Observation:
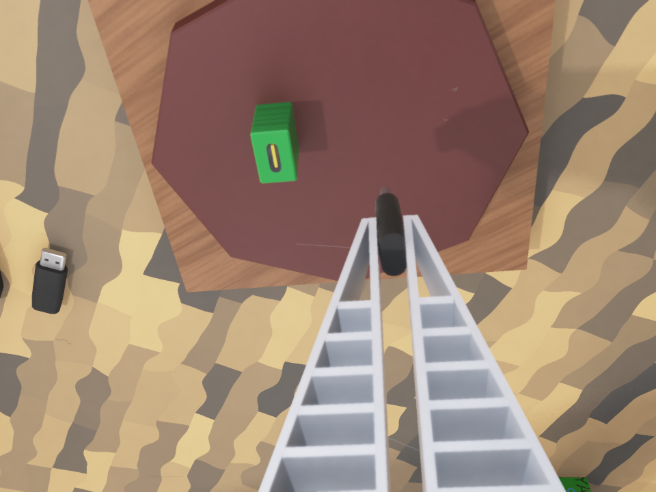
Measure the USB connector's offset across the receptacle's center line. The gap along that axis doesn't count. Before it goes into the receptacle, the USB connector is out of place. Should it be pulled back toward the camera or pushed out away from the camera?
Pulled back
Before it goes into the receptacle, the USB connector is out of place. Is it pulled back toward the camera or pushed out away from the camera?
Pushed out
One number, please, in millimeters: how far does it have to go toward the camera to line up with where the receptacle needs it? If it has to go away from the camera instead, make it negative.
+3.6 mm
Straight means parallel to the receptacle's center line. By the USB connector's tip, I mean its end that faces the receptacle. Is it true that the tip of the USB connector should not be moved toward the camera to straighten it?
No
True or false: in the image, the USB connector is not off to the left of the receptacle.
True
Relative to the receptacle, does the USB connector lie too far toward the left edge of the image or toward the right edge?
It lies too far toward the right edge.
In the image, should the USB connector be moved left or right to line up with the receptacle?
Left
